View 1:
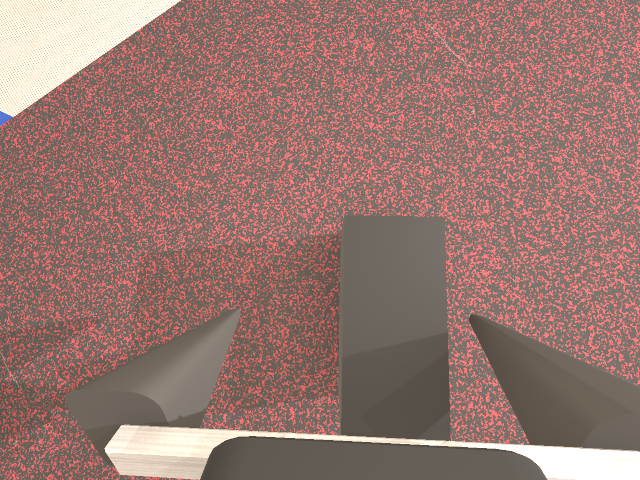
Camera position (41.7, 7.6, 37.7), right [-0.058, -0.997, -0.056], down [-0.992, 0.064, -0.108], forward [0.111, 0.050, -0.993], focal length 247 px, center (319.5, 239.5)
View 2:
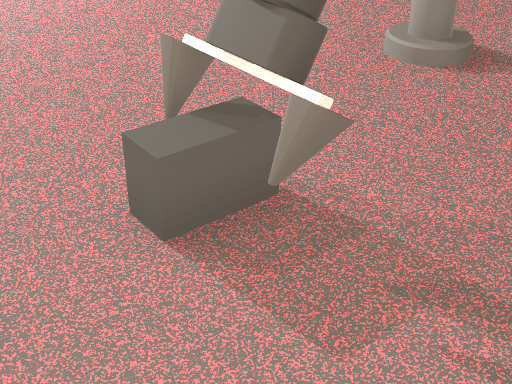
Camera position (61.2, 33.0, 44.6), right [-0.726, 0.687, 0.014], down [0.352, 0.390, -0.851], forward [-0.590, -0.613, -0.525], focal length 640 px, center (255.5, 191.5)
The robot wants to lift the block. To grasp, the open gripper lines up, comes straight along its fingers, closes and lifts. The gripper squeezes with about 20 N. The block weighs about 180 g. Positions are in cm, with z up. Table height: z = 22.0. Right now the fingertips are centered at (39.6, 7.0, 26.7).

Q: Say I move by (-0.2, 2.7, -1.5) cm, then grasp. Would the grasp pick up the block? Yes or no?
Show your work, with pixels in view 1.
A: Open fingertips: (199, 314) and (396, 318)
Their height above the table: 3.2 cm
Way in: a finger hits the block at (418, 374).
Answer: No
